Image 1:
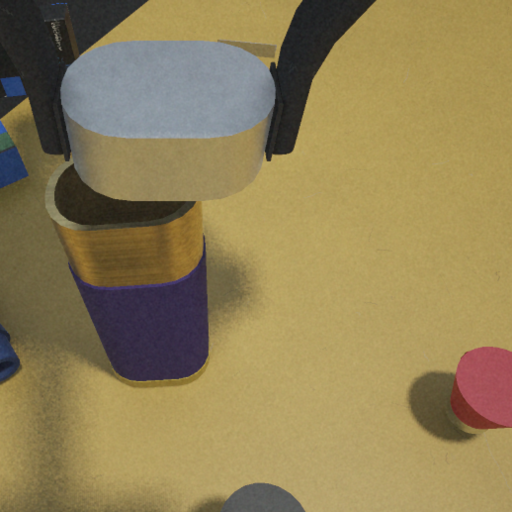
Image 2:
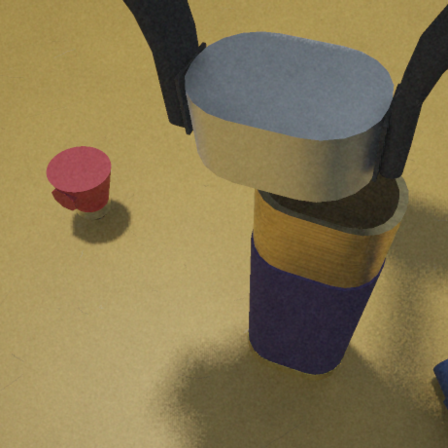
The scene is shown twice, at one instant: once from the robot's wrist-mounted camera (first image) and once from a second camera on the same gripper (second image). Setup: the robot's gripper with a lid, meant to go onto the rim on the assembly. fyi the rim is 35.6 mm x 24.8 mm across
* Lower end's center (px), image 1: x=168, y=150
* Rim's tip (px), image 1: x=122, y=186
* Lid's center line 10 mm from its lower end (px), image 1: x=168, y=112
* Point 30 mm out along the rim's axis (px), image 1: x=96, y=68
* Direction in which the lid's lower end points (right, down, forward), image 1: [0.00, 0.56, 0.83]
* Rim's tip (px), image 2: x=332, y=184
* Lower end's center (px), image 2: x=288, y=145
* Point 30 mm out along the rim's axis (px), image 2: x=357, y=71
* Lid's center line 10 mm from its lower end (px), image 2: x=288, y=107
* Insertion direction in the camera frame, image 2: [-0.08, 0.54, 0.84]
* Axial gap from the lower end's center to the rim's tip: 8.7 mm
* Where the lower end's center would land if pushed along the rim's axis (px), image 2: x=285, y=172
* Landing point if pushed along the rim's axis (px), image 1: x=171, y=179

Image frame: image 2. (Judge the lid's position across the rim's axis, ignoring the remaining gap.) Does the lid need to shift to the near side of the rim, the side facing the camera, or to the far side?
near

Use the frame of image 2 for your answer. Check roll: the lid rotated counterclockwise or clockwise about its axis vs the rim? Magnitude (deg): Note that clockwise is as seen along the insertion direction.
2° clockwise

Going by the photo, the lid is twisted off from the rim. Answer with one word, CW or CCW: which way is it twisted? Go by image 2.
CW

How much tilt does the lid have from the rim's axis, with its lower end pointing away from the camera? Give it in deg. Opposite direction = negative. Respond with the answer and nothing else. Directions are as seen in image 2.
-1

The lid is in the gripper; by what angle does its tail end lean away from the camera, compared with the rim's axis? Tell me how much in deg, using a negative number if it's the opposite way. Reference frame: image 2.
1

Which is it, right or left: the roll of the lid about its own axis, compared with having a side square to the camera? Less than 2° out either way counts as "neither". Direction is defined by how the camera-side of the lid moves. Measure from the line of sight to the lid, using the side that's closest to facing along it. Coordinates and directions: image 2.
Left

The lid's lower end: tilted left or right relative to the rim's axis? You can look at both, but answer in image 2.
Right
